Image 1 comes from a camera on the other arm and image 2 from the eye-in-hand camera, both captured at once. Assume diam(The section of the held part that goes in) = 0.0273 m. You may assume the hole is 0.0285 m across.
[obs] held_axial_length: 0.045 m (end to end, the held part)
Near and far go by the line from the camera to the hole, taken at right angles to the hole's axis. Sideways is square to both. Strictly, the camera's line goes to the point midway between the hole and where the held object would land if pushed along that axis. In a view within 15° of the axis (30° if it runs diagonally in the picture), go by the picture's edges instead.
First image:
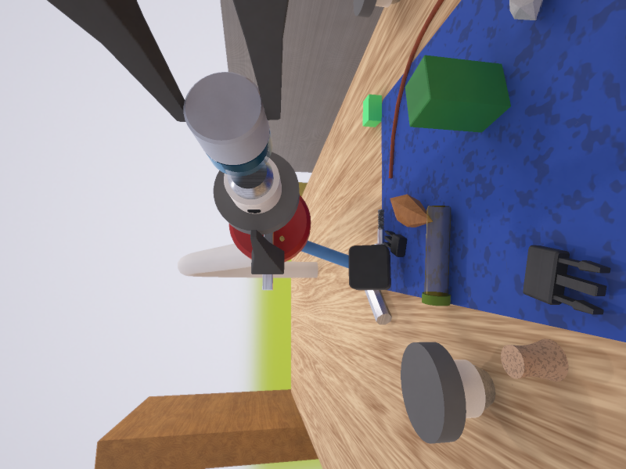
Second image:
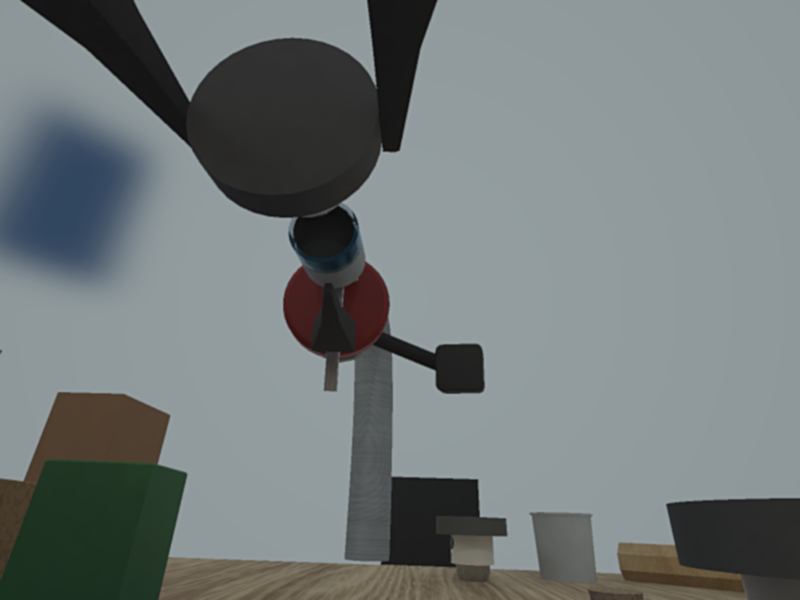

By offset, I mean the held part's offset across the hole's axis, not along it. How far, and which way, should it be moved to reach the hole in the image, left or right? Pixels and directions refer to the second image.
1.6 mm left
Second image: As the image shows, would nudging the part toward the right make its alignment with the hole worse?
Yes
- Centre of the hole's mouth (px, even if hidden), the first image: [239, 145]
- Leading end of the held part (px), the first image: [248, 171]
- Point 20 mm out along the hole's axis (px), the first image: [246, 161]
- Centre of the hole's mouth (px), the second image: [323, 229]
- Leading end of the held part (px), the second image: [313, 193]
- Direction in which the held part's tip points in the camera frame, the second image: [0.02, 0.32, 0.95]
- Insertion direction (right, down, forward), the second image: [0.02, 0.32, 0.95]
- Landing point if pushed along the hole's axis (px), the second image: [326, 228]
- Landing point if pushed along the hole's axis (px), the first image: [238, 148]
